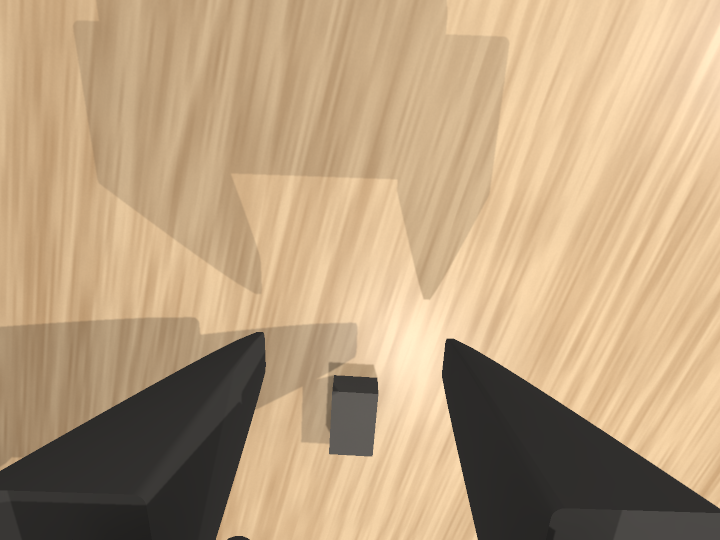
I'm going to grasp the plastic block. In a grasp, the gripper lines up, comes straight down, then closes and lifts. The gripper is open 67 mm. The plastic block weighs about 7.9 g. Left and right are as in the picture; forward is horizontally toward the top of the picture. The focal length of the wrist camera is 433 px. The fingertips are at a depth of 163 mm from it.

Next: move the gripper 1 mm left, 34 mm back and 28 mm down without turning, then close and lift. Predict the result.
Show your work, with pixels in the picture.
Open fingertips: (281, 386) and (426, 390)
Their height above the table: 3 mm
Way in: clear.
The fingers overlap it by 10 mm from their tips.
Width at the pads: 20 mm
Once gripped, the pads press on it head-on.
Weight: about 7.9 g
Center of mass: (353, 415), 13 mm horizontally from the middle of where it's gripped
The pads can hold that.
Answer: It's held firmly, and lifts cleanly.

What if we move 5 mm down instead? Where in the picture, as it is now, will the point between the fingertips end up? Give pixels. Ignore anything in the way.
(354, 347)
